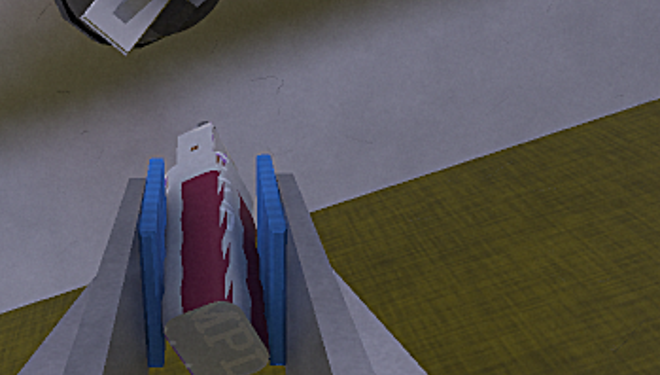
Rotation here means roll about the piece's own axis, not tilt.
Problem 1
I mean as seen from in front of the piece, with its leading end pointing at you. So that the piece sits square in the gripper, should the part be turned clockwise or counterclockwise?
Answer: counterclockwise

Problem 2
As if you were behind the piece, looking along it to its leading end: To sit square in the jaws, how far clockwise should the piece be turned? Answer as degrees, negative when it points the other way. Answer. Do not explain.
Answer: 25
